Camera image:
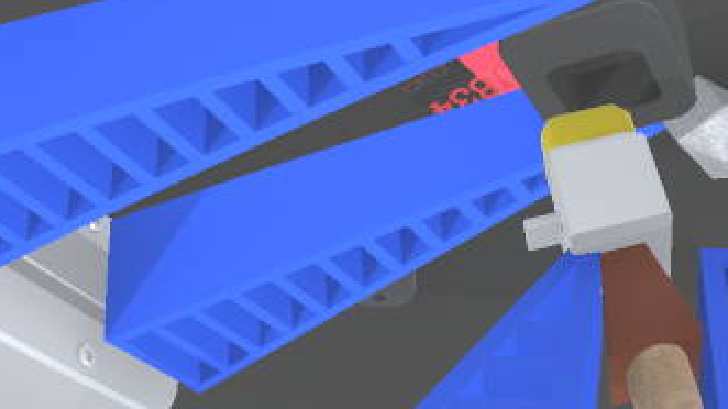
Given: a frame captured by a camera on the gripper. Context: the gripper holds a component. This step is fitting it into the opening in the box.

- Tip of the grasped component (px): (583, 132)
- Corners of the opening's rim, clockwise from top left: (541, 73), (637, 46), (664, 99), (574, 124)
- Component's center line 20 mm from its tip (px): (616, 239)
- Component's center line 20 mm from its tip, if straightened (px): (596, 246)
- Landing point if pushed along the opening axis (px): (577, 80)
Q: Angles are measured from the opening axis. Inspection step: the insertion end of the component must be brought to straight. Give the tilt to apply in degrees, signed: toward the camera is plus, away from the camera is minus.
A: 2.4°
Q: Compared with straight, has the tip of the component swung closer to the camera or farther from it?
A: farther
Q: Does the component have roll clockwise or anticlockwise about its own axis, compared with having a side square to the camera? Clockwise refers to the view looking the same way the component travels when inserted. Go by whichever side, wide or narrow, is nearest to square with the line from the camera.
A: Clockwise
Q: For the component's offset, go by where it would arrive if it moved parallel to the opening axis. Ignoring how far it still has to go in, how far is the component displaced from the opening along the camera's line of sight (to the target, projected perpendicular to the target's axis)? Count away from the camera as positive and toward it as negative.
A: -2.5 mm
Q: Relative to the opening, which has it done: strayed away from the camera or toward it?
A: toward
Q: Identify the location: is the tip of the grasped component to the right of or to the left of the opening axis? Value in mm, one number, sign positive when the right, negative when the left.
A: -4.2
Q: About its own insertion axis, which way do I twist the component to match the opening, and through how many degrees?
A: Counterclockwise, through 16.8 degrees.
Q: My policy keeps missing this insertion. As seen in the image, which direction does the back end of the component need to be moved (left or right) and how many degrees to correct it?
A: Left, 8.5 degrees
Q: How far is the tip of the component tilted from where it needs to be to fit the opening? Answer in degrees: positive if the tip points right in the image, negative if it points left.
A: -8.5°
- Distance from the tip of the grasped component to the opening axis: 4.9 mm
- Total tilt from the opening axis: 8.9°
